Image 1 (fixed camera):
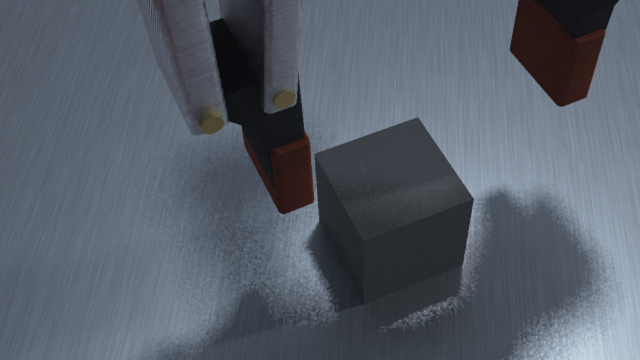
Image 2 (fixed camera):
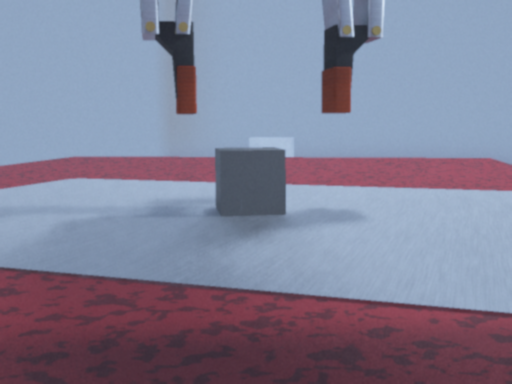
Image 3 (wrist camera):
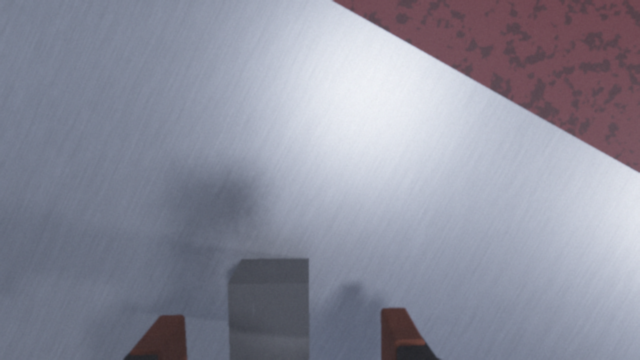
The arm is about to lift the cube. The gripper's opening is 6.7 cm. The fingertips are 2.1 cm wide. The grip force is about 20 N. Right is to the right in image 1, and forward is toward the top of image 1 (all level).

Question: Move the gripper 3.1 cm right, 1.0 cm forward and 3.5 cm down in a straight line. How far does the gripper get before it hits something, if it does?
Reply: About 2.5 cm
